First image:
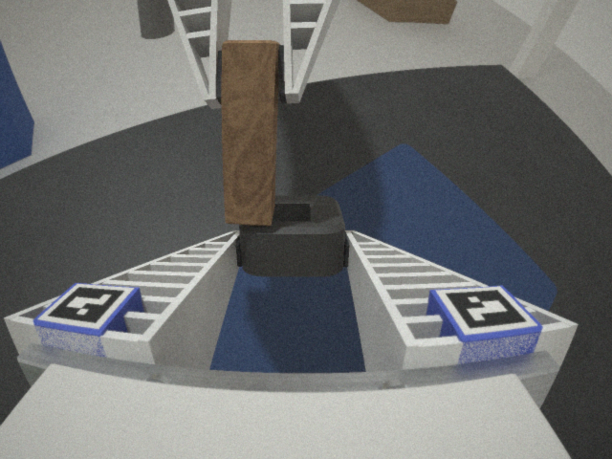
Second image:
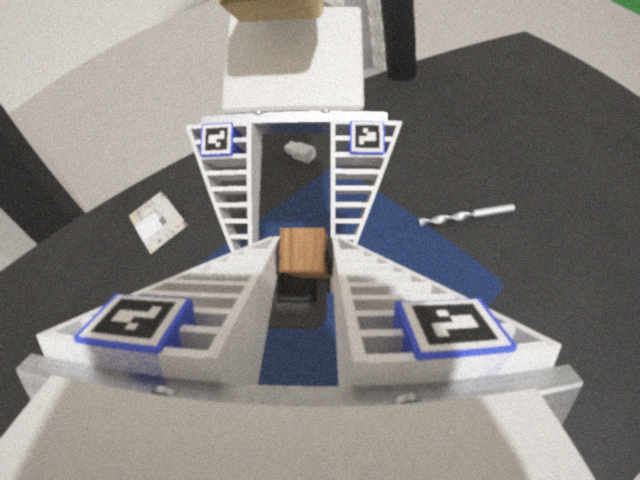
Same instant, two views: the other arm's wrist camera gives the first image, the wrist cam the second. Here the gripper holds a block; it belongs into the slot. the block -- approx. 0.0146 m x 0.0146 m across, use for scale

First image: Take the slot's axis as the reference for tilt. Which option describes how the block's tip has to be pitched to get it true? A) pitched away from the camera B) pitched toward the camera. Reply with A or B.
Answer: B
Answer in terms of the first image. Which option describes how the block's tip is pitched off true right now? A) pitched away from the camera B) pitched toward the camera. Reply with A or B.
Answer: A
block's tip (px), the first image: (251, 215)
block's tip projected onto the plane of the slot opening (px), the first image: (251, 221)
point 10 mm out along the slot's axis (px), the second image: (295, 285)
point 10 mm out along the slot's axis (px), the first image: (282, 185)
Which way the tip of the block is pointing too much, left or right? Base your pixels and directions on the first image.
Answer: It points too much to the left.
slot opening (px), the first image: (282, 211)
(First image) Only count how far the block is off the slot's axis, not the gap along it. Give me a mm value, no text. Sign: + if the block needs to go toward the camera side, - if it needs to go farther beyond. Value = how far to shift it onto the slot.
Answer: -9.1
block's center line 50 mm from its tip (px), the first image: (252, 60)
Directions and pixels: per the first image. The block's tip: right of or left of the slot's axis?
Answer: left
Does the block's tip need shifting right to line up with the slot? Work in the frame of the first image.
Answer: yes
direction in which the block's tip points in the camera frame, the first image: [-0.06, 0.87, 0.49]
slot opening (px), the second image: (297, 283)
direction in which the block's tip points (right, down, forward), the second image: [0.09, 0.14, 0.99]
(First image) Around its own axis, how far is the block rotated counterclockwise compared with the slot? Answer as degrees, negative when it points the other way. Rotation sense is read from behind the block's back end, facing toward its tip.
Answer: 0
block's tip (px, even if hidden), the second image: (317, 262)
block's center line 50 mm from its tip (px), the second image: (303, 251)
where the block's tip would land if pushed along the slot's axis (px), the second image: (317, 262)
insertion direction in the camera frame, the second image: [0.03, 0.01, 1.00]
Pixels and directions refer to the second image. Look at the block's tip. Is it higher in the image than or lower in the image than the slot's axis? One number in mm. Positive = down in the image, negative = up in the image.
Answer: -10.2
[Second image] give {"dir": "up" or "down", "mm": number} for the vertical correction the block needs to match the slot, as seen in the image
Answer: {"dir": "down", "mm": 10.2}
